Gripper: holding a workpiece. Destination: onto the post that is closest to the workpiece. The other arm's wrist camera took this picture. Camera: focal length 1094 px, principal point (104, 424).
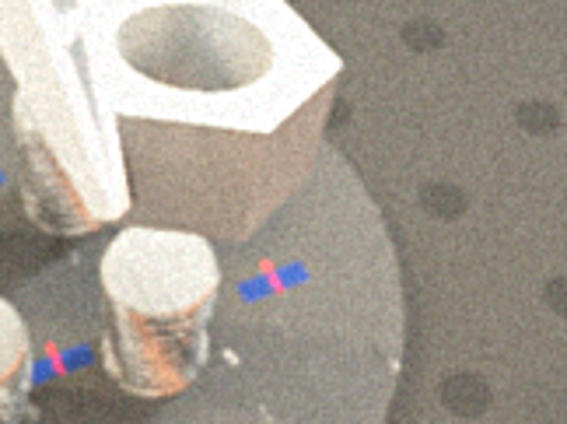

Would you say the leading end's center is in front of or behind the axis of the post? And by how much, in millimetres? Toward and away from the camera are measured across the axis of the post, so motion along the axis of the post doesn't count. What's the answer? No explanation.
In front, 6.5 mm

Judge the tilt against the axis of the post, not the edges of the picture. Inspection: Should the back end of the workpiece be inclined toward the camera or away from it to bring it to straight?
The back end should be inclined 14.1° toward the camera.

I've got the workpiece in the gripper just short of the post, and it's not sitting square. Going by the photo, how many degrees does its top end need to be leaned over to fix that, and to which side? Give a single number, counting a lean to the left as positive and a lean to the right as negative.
3.0°

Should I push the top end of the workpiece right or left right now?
Left
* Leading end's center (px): (176, 157)
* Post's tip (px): (160, 265)
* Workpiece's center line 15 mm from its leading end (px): (189, 77)
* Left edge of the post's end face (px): (106, 261)
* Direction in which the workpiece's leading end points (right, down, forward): [-0.08, 0.63, 0.77]
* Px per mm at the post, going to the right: 5.0
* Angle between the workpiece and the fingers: 21.6°
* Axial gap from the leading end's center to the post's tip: 41.6 mm
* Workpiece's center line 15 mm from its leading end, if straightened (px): (183, 92)
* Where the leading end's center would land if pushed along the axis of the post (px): (163, 293)
